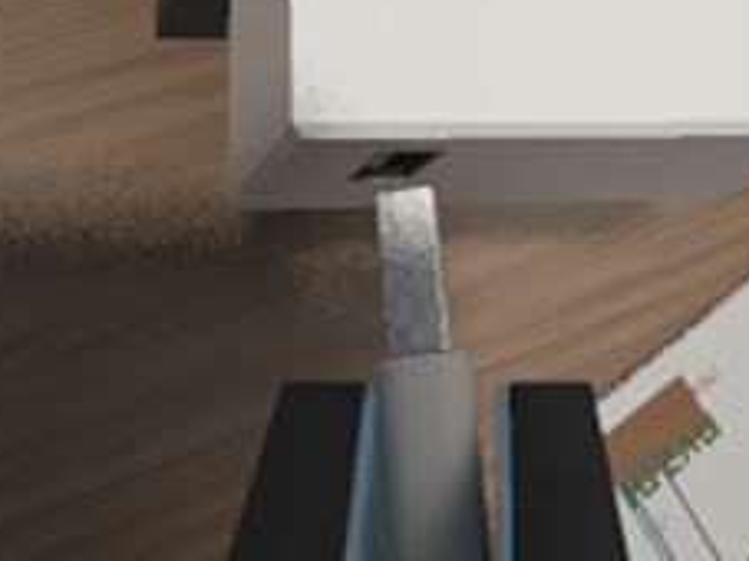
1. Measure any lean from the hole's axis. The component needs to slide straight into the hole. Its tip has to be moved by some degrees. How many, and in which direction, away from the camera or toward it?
2.7 degrees, toward the camera.
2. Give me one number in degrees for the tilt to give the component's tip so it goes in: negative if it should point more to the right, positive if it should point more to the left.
-3.1°
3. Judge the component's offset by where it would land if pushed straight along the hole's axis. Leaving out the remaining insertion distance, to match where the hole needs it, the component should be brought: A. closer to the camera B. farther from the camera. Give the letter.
B
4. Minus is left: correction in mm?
-0.9 mm
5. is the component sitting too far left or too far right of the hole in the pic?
too far right
